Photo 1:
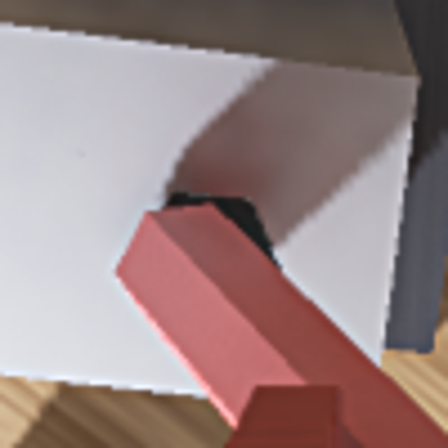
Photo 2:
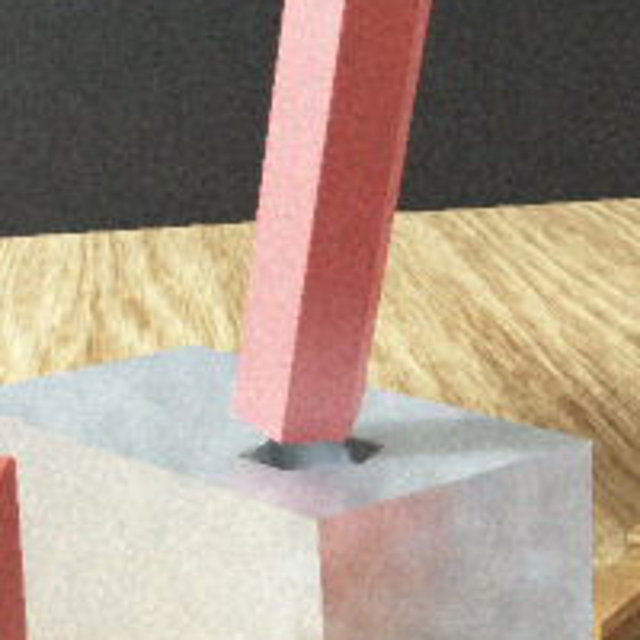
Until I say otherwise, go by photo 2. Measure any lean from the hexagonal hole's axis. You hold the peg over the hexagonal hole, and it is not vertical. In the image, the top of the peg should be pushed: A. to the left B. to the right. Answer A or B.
A

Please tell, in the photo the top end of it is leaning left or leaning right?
right

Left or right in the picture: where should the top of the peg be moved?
Left

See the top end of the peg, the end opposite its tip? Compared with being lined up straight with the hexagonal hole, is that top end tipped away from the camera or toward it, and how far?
Toward the camera, 15 degrees.

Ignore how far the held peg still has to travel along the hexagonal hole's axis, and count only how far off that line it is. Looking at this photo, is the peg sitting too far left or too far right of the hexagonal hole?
It's sitting too far left.

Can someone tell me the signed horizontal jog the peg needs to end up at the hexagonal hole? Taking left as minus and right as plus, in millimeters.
+1.2 mm

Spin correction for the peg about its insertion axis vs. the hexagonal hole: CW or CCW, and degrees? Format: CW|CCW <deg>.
CW 8

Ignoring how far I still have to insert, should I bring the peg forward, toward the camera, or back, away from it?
I should bring it forward.

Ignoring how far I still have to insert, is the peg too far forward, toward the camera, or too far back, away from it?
It's too far back.

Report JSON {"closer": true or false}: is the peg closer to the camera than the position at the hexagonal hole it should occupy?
{"closer": false}
